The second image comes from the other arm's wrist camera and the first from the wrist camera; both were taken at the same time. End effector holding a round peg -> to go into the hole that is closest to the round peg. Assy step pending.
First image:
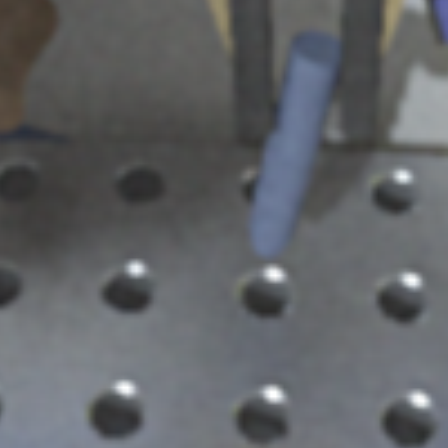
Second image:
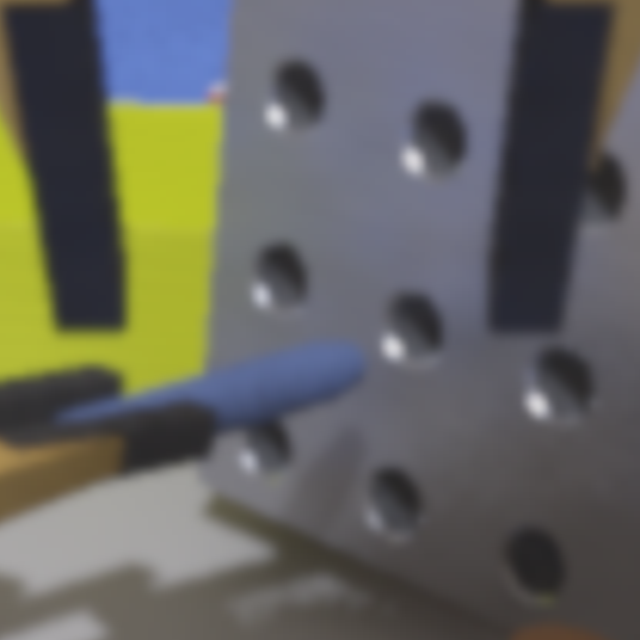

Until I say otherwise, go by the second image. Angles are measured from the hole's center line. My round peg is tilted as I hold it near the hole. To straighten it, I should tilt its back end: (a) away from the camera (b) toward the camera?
b
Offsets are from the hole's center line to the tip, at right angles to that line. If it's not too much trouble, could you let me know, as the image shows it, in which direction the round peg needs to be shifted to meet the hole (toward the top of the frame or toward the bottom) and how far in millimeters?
Toward the top of the frame, 2.7 mm
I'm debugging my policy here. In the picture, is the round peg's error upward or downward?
Downward
